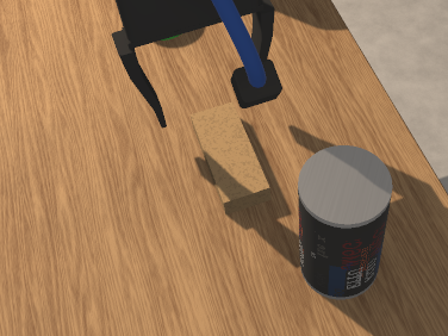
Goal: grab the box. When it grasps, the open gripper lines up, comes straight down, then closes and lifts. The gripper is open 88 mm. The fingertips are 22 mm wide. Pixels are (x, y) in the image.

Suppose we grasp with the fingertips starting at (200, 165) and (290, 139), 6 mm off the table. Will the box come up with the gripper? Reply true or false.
true
